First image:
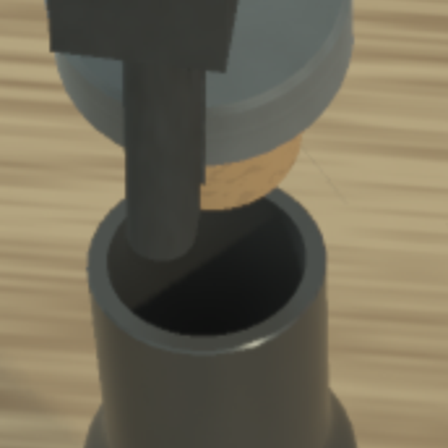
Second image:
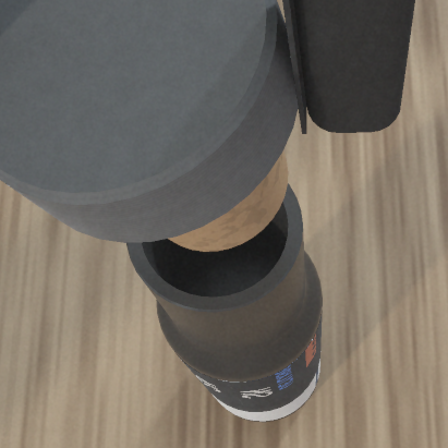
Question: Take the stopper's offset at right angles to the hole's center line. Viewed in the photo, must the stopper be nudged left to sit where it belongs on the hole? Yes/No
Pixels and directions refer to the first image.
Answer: Yes
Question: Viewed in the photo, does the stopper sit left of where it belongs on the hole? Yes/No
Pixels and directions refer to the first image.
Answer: No
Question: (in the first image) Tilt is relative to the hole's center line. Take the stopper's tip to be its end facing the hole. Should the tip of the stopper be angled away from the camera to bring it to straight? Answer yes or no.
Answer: no
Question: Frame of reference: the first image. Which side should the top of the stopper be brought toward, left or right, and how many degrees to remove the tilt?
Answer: Right, 2°
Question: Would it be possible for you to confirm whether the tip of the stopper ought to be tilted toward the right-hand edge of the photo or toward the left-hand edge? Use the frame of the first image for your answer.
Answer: It ought to be tilted toward the left-hand edge.
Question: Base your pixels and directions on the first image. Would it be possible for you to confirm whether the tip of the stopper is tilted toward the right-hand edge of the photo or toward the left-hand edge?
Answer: It is tilted toward the right-hand edge.
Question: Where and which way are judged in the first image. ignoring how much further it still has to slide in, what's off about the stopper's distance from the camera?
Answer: it's too far
